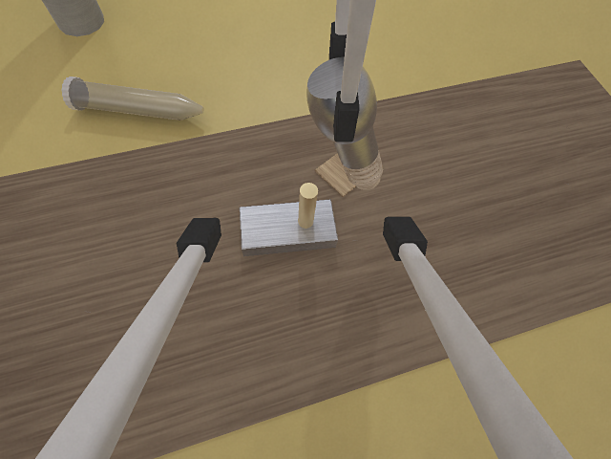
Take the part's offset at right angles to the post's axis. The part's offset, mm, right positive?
32.1 mm
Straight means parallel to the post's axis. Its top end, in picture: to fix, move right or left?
right
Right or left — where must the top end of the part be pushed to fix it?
It must be pushed to the right.
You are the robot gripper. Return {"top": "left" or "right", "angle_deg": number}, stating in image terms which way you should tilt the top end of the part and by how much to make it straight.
{"top": "right", "angle_deg": 22}
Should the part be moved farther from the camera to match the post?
No
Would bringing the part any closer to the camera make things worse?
No
